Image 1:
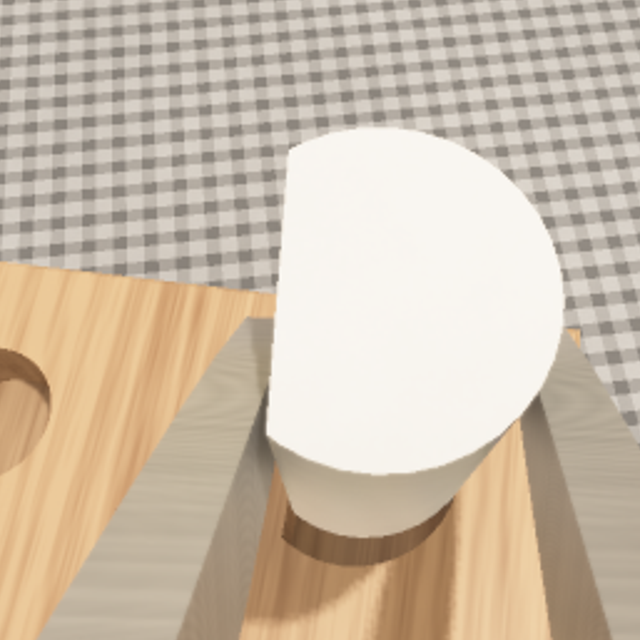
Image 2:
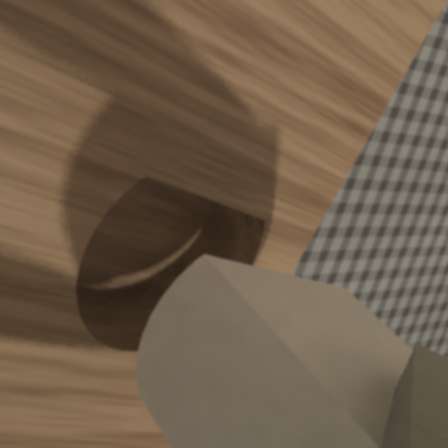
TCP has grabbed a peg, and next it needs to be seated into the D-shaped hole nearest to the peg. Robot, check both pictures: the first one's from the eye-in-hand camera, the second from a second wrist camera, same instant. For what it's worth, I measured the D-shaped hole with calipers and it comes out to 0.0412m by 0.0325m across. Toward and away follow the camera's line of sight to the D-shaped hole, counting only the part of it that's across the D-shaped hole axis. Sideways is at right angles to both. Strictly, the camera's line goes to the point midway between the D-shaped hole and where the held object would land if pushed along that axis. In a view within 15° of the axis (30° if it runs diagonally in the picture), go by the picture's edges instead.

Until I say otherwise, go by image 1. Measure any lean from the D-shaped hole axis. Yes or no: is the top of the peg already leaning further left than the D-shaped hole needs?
no

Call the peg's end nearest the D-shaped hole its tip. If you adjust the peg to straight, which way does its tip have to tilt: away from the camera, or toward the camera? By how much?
Toward the camera, 8 degrees

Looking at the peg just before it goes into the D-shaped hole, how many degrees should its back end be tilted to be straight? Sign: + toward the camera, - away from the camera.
-8°

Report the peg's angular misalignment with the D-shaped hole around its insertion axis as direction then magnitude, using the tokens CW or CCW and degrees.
CCW 5

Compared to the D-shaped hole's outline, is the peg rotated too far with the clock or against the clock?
against

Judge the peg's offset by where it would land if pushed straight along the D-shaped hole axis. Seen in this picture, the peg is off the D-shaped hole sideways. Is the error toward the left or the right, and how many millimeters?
Toward the right, 2.1 mm
